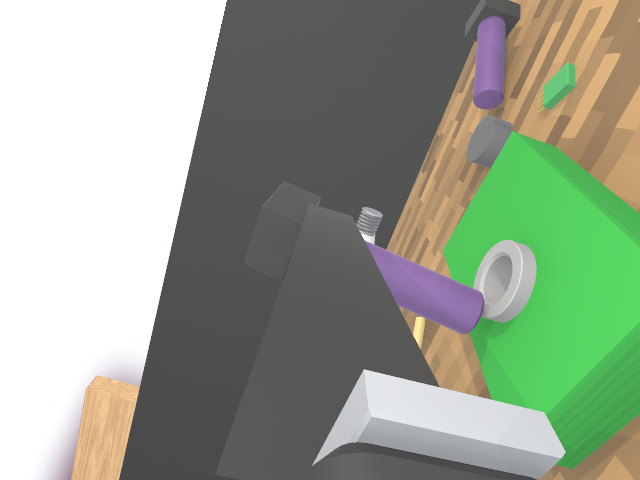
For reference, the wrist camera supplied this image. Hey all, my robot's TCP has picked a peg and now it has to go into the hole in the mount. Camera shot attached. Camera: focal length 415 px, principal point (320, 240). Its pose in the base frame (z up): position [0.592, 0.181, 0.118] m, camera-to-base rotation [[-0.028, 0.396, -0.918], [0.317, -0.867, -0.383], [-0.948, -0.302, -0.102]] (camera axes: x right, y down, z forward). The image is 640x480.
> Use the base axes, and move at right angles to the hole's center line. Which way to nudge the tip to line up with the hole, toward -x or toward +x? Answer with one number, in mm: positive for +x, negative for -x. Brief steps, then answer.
Move toward the bottom of the picture ≈ -16.3 mm, along [0.39, -0.92, 0.00]
Move away from the viewer ≈ -1.4 mm, along [-0.92, -0.39, 0.00]
x: -16.3 × 0.39 + -1.4 × -0.92 = -5.1 mm
=> -5.1
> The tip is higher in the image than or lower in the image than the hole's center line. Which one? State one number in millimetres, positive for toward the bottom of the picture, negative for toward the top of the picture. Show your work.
Tip at (473, 313), hole at (495, 278)
Gap along the axis ≈ 3.5 mm
Pushed straight in, it lands at (481, 316)
Its miss has a component of 40.5 px toward the bottom of the picture
Scale that way ≈ 2.48 px/mm
Offset = 40.5 / 2.48 = 16.3 mm
=> +16.3
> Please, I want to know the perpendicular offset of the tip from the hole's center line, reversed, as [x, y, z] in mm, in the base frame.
[-5.1, 15.6, 0.0]
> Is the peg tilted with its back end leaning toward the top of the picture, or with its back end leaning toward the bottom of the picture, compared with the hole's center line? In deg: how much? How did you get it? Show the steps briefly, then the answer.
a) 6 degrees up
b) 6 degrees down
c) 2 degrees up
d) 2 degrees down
Tip at (473, 313)
50 mm back along its center line: (359, 263)
If it were straight, that would be at (357, 277)
The difference has a component of 13.8 px toward the top of the picture
At about 2.51 px/mm, that's 13.8 / 2.51 = 5.5 mm
Its back end leans asin(5.5 / 50) = 6° that way, so its tip points toward the bottom of the picture
=> a
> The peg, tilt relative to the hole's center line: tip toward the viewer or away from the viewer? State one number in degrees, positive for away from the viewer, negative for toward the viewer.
-7
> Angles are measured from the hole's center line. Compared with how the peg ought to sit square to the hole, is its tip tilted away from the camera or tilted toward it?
Toward it
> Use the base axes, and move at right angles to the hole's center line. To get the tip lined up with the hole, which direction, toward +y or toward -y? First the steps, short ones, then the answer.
Move toward the bottom of the picture ≈ -16.3 mm, along [0.39, -0.92, 0.00]
Move away from the viewer ≈ -1.4 mm, along [-0.92, -0.39, 0.00]
y: -16.3 × -0.92 + -1.4 × -0.39 = 15.5 mm
=> +y
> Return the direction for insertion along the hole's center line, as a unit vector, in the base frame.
[0.00, 0.00, -1.00]
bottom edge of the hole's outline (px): (487, 301)
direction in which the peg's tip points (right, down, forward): [0.91, 0.41, -0.03]
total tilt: 10 degrees
